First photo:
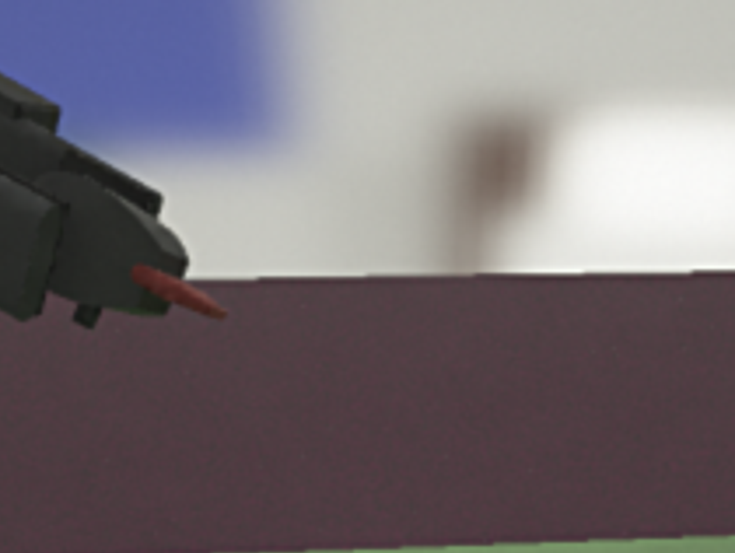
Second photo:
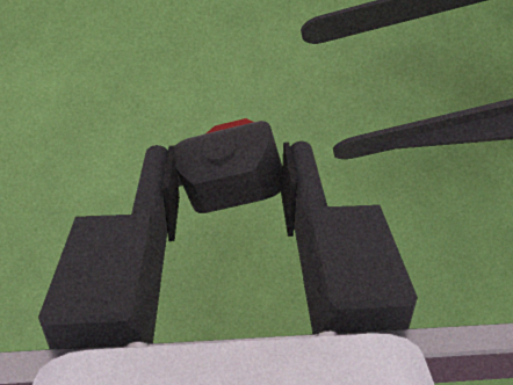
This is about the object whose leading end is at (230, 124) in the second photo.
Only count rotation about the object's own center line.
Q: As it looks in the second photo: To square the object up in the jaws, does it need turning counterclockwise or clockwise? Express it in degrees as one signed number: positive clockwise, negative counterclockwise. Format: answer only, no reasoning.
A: 15

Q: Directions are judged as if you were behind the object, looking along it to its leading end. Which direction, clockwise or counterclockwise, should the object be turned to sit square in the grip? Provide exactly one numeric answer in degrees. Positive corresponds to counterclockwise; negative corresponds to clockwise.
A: -15

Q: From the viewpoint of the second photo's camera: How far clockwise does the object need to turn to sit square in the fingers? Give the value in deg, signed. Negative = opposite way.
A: 15
